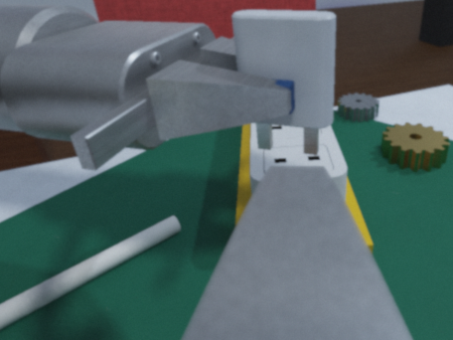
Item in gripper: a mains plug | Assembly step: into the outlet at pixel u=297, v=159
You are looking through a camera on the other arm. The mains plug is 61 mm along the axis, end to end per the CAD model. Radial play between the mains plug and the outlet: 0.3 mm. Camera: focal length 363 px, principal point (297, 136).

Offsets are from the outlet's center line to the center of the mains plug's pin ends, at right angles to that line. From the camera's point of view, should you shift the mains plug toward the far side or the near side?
The far side
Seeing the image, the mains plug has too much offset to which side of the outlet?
The left
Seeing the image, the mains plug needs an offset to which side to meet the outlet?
The right
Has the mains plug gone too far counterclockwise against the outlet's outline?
No
